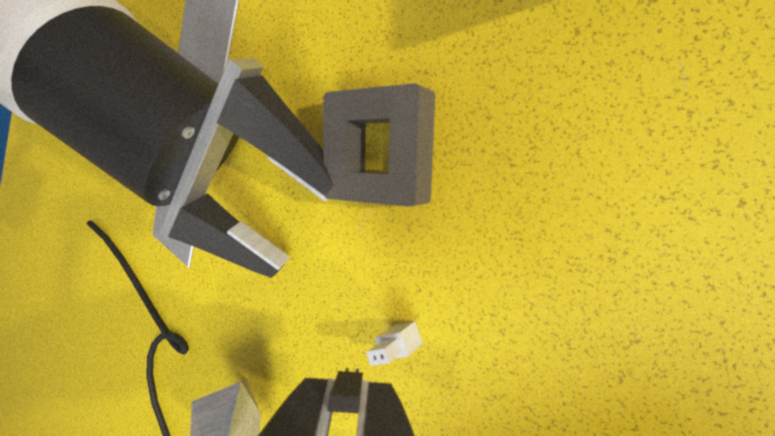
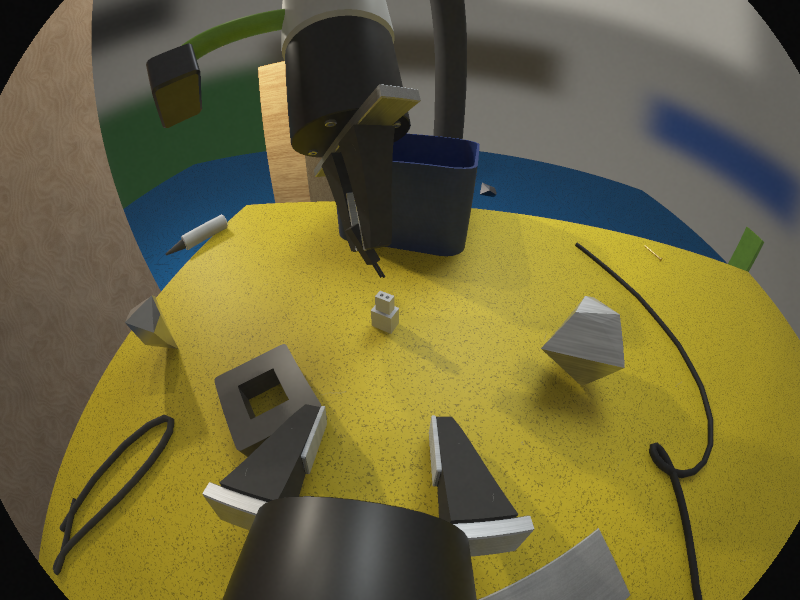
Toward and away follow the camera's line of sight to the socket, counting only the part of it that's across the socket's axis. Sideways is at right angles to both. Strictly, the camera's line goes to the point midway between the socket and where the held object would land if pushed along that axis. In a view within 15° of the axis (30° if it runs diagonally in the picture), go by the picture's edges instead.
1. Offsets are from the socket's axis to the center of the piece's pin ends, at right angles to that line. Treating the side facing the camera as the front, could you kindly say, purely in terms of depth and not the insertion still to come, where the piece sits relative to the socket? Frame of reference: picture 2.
In front of it
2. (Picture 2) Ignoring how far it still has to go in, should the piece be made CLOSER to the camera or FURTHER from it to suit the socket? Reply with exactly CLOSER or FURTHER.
FURTHER
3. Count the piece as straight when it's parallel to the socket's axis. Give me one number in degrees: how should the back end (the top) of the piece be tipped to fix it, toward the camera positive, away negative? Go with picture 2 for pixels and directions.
+19°
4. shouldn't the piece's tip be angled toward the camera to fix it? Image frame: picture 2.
no
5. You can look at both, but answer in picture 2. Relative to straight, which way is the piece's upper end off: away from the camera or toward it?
Its upper end is off away from the camera.
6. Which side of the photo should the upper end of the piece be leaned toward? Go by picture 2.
The right.
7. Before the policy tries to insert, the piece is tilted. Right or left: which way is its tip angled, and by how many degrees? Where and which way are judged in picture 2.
Right, 29 degrees
